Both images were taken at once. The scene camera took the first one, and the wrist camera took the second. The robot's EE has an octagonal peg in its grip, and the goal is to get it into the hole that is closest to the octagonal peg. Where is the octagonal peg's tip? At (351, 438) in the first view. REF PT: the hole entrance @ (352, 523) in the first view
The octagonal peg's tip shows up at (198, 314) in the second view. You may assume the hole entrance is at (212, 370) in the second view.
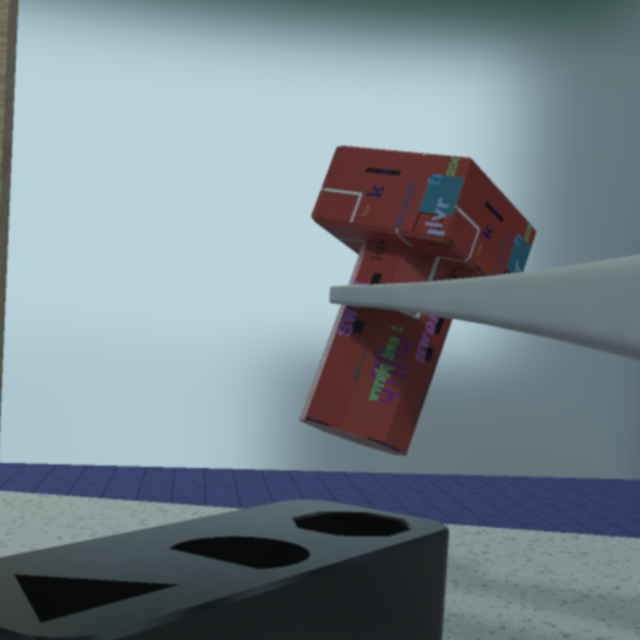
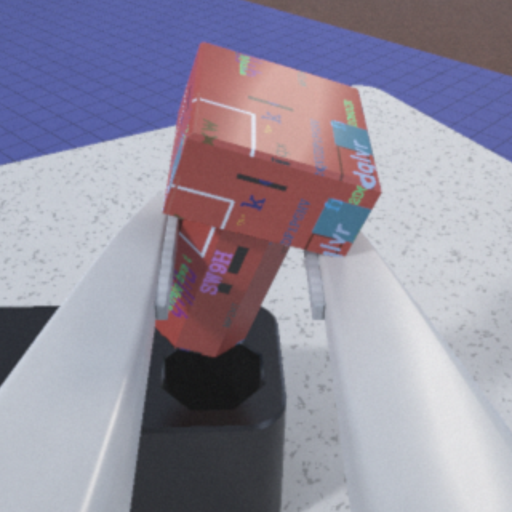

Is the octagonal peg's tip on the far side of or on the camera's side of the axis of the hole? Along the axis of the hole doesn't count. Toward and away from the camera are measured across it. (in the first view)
Camera's side
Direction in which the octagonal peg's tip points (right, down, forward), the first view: [-0.32, 0.93, -0.16]
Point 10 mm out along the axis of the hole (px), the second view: (212, 343)
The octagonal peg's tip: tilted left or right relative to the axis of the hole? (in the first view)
Left
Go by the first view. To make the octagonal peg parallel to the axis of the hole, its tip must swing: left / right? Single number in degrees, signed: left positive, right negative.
-16
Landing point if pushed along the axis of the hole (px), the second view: (200, 372)
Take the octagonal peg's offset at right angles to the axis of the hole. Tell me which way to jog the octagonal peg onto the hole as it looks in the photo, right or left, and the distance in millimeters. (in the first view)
Right, 1.4 millimeters
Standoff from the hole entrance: 21.4 mm
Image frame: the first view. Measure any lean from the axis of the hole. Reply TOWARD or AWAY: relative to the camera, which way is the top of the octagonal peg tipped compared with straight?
AWAY
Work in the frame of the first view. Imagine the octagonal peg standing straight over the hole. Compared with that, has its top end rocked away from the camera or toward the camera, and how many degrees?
Away from the camera, 11 degrees.
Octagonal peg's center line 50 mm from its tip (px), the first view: (418, 248)
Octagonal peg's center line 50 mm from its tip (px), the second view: (259, 170)
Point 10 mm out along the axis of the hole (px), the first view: (355, 482)
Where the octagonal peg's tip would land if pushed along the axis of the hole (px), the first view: (346, 525)
